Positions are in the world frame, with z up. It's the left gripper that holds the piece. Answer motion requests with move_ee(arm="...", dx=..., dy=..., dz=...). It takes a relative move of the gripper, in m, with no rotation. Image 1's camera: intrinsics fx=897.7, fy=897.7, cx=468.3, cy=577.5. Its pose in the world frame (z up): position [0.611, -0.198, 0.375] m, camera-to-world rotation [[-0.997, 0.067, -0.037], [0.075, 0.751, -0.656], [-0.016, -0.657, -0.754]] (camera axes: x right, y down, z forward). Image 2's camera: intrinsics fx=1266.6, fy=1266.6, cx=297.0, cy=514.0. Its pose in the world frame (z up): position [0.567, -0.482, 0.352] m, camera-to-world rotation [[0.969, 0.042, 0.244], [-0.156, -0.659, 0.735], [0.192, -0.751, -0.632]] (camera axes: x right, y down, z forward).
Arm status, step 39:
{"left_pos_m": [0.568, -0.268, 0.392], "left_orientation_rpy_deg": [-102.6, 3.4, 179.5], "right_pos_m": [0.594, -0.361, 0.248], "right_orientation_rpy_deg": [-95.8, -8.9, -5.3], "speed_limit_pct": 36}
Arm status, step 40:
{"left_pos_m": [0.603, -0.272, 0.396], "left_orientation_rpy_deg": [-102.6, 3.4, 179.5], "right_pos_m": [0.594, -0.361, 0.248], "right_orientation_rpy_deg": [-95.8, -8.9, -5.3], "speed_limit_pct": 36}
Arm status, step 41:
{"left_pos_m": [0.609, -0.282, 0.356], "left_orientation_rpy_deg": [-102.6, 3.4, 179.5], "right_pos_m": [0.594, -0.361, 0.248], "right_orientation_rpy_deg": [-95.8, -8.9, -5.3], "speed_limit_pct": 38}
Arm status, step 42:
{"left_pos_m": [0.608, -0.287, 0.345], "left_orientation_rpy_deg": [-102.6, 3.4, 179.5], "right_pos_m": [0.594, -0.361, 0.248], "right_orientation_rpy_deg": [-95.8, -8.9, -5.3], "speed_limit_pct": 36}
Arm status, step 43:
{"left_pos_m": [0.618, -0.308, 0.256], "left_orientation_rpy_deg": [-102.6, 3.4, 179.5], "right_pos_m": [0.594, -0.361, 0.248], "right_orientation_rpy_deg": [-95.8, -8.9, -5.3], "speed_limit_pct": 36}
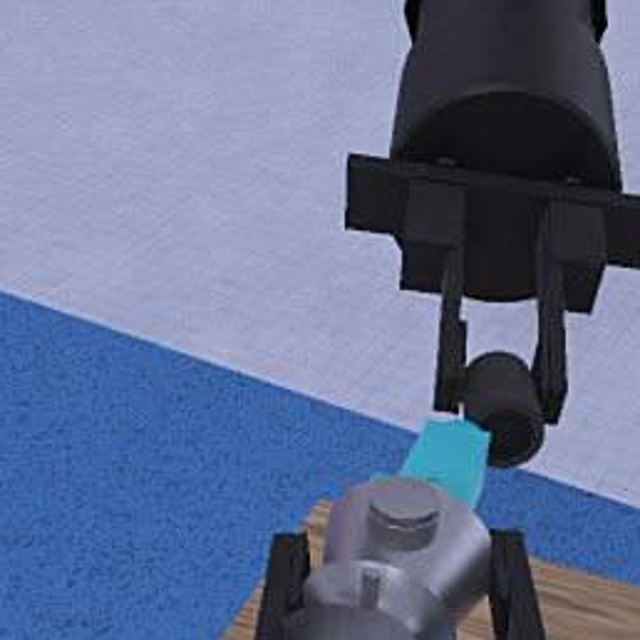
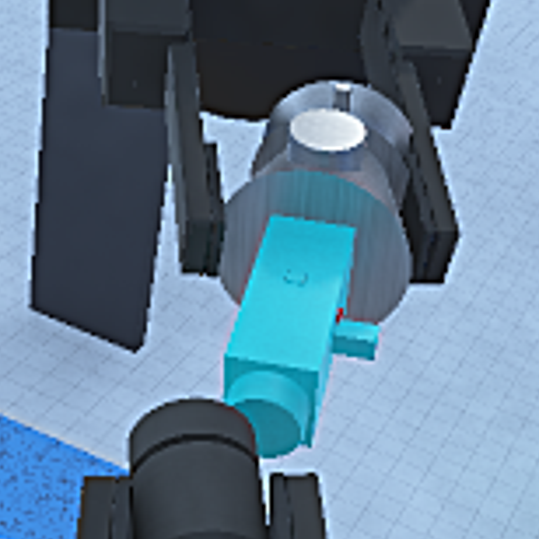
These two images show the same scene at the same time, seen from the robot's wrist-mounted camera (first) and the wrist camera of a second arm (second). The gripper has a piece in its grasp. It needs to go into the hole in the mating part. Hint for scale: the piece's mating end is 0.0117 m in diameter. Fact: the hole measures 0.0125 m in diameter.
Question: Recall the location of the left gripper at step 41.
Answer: [0.609, -0.282, 0.356]

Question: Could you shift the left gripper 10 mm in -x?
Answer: move_ee(arm="left", dx=-0.010, dy=0.000, dz=0.000)

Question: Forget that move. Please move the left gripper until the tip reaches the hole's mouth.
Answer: move_ee(arm="left", dx=-0.010, dy=-0.003, dz=-0.001)
